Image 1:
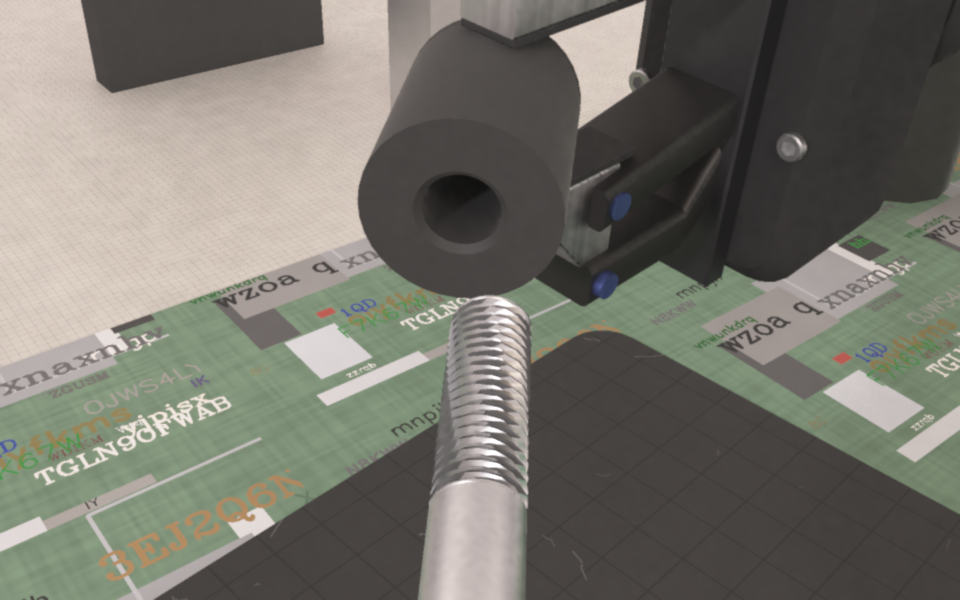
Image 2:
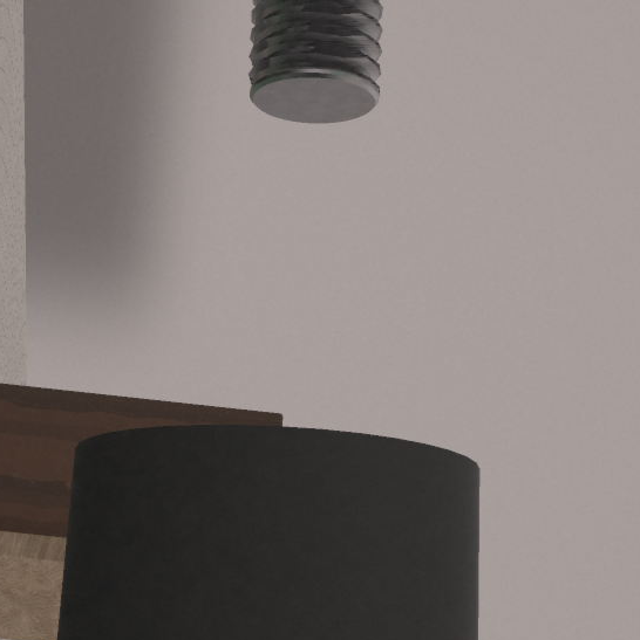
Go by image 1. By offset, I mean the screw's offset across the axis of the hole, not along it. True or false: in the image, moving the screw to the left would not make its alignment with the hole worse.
True
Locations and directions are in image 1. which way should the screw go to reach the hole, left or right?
left
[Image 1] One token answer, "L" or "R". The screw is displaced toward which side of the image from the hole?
R
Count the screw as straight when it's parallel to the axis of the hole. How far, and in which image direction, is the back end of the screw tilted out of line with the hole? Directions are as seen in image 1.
5° to the right
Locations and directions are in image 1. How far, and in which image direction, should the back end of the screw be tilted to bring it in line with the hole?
5° to the left
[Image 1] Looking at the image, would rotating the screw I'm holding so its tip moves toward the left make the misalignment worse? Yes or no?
Yes
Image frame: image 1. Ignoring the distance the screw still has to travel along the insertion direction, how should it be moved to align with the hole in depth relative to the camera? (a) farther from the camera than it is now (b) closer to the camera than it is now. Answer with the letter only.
a
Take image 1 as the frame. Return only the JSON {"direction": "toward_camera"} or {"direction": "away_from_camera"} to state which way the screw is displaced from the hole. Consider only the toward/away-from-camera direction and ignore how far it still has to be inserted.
{"direction": "toward_camera"}
